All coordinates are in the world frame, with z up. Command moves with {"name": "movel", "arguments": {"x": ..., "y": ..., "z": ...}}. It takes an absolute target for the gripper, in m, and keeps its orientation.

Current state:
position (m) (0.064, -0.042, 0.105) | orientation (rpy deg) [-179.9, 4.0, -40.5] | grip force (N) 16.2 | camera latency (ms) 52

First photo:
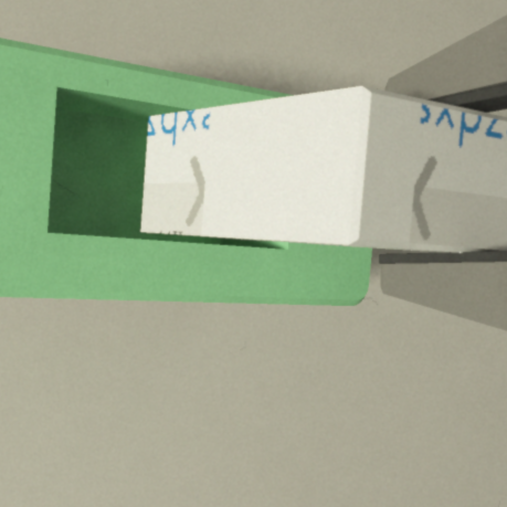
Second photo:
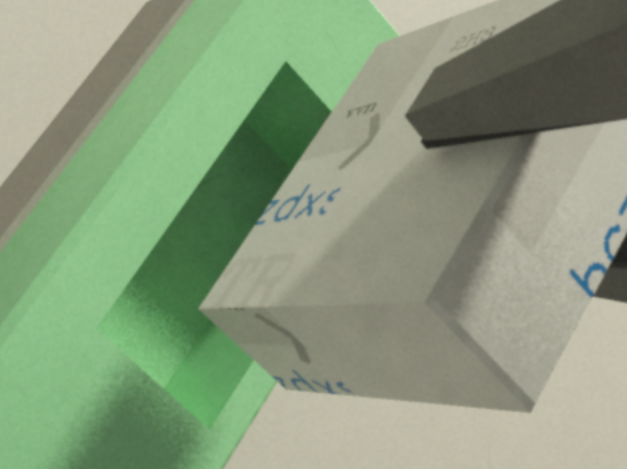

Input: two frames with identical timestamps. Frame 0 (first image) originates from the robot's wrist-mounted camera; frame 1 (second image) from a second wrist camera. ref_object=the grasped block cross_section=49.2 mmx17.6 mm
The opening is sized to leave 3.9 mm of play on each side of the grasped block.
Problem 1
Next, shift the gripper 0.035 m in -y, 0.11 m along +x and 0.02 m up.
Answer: {"name": "movel", "arguments": {"x": 0.174, "y": -0.077, "z": 0.125}}
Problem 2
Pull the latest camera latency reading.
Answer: 52 ms
